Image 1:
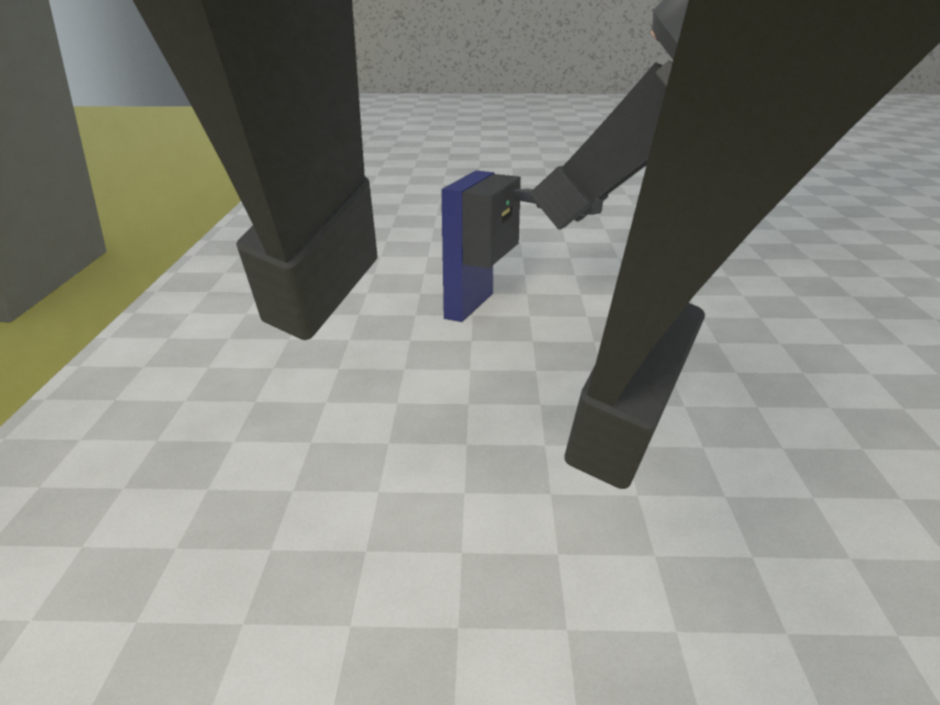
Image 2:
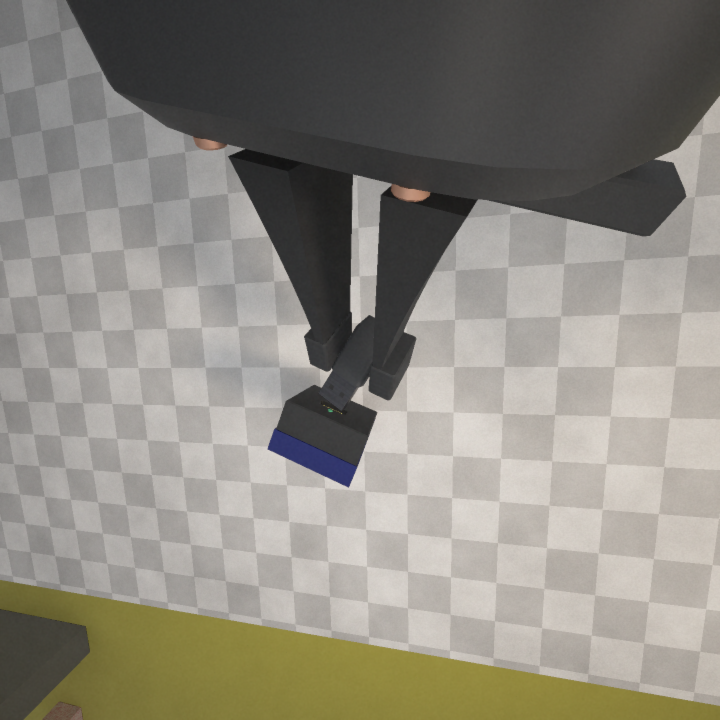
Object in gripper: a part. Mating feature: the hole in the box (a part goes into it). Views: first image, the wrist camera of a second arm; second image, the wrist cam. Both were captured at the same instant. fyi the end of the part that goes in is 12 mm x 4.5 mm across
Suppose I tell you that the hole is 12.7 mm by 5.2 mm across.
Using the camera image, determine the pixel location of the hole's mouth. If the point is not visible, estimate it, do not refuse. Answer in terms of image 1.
(507, 214)
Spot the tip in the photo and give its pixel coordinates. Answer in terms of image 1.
(520, 193)
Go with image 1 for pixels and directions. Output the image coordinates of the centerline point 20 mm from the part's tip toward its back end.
(560, 201)
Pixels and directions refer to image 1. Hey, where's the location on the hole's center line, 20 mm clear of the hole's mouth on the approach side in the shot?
(549, 219)
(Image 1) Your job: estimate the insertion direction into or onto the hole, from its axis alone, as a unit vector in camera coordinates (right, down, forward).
[-0.91, -0.18, 0.37]
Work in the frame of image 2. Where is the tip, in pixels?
(331, 401)
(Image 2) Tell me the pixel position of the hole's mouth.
(333, 407)
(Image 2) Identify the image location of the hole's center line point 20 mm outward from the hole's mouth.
(349, 366)
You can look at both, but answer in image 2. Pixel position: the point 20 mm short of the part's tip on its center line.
(357, 360)
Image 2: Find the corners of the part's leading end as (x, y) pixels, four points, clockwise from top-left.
(317, 393), (322, 392), (345, 409), (341, 411)
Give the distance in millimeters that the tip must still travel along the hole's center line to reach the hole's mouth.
5.9 mm
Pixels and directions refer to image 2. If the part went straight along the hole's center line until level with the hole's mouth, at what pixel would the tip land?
(326, 414)
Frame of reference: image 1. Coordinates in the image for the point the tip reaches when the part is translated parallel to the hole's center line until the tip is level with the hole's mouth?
(507, 192)
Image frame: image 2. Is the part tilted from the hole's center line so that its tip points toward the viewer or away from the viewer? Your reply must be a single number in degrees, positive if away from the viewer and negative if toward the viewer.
1.8
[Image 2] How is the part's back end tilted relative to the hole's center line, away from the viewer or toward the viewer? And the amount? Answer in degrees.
1.8° toward
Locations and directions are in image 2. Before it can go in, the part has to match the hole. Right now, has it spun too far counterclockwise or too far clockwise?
clockwise
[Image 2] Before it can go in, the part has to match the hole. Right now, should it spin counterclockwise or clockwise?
counterclockwise
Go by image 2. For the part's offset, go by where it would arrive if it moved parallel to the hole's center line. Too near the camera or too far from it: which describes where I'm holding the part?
Too near the camera.
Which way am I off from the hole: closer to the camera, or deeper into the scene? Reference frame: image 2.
Closer to the camera.
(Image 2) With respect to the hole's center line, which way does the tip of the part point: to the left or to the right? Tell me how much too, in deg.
10.9° left
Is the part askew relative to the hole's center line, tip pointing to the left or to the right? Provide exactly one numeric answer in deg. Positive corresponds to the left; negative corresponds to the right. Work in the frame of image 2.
10.9
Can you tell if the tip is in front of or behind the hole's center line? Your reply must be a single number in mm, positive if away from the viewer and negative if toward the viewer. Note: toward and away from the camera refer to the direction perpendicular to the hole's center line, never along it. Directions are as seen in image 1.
-2.8
